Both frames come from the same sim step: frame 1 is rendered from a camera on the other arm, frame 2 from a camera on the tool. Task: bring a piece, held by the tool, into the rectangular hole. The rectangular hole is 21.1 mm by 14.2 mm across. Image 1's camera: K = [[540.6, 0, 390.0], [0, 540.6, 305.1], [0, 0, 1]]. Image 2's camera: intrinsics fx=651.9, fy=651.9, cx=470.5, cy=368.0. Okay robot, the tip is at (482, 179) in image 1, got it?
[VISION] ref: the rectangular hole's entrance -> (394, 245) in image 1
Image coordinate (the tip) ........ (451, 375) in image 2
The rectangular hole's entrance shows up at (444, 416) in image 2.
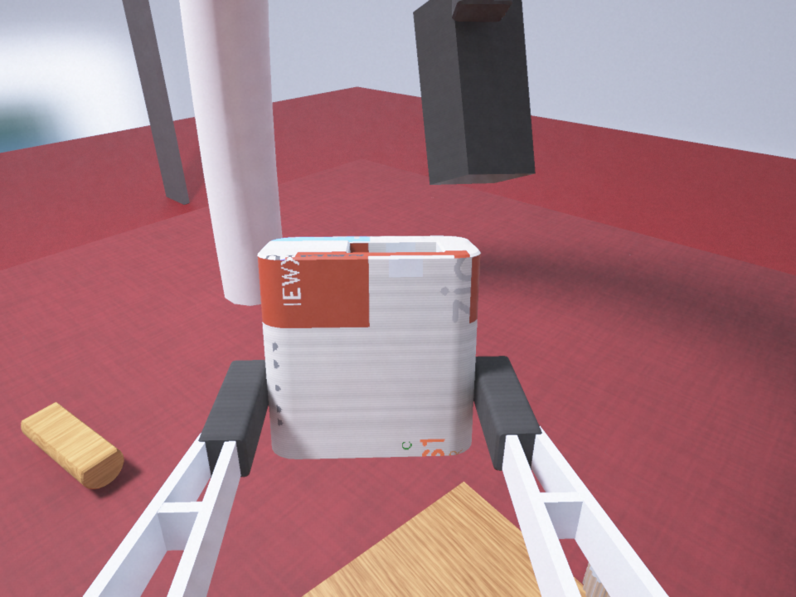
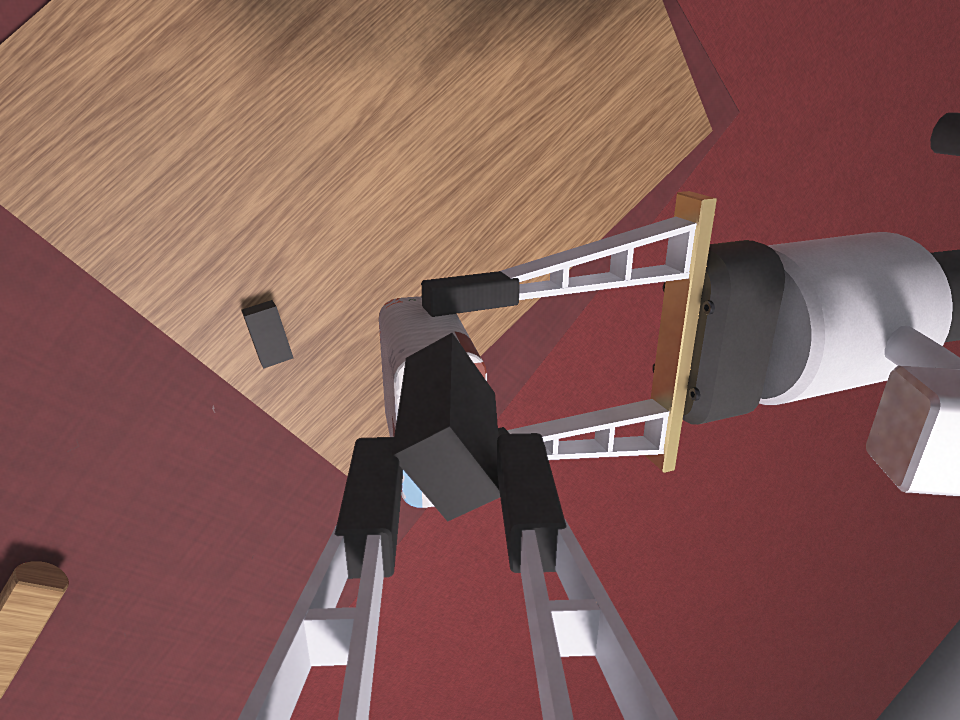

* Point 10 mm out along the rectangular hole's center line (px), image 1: (394, 202)
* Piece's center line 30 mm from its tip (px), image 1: (470, 41)
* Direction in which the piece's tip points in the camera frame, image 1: [0.11, 0.99, 0.10]
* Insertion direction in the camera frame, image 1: [0.00, 0.96, 0.29]
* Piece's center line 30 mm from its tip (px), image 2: (449, 452)
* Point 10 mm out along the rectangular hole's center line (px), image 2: (451, 435)
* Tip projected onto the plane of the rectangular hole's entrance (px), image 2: (440, 351)
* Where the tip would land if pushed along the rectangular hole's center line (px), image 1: (479, 244)
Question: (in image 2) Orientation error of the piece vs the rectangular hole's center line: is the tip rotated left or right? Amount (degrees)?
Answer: Right, 13°
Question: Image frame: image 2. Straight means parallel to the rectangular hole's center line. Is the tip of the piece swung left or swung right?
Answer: It's swung right.
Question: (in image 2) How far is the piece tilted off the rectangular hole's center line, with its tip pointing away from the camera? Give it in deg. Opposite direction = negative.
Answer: -2
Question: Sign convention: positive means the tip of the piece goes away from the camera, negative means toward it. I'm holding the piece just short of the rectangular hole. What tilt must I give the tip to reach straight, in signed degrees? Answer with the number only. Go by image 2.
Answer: 2
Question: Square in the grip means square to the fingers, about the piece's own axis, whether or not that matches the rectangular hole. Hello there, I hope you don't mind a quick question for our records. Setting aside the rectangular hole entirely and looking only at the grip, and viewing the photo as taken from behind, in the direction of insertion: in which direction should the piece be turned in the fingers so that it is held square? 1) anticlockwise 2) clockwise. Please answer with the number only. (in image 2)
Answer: 2
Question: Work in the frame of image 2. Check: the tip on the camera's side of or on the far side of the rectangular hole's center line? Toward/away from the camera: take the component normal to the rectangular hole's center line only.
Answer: Camera's side
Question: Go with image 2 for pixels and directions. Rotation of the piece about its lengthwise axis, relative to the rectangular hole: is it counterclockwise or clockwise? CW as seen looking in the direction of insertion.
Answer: Counterclockwise
